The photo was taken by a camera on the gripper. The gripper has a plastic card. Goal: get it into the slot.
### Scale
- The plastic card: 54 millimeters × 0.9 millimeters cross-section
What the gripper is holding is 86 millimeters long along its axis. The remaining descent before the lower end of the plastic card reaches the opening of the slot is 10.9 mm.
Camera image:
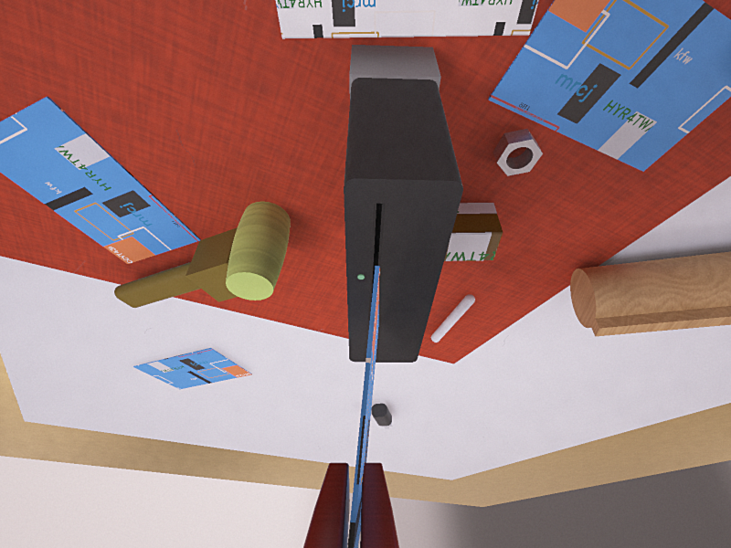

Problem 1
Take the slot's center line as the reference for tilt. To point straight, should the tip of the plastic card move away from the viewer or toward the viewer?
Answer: away

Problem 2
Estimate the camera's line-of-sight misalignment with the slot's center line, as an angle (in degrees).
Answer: 51.3°

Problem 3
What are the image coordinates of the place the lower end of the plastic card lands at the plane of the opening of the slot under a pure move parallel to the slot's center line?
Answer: (376, 273)

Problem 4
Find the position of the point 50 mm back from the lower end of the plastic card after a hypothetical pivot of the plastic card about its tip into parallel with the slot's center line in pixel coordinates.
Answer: (380, 524)

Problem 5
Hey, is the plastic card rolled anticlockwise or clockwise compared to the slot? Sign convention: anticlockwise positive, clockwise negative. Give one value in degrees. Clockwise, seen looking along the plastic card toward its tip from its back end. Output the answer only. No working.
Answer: 1.7

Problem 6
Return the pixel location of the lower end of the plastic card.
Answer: (377, 304)

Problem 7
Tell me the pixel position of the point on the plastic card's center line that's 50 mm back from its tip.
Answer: (357, 519)

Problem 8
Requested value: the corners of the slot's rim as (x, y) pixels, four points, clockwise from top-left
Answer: (376, 208), (382, 208), (374, 323), (370, 323)

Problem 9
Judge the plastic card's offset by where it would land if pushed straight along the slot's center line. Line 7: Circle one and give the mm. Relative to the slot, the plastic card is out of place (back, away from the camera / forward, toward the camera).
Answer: Forward, toward the camera, 2 mm

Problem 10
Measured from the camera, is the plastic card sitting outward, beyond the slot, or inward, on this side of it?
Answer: Inward
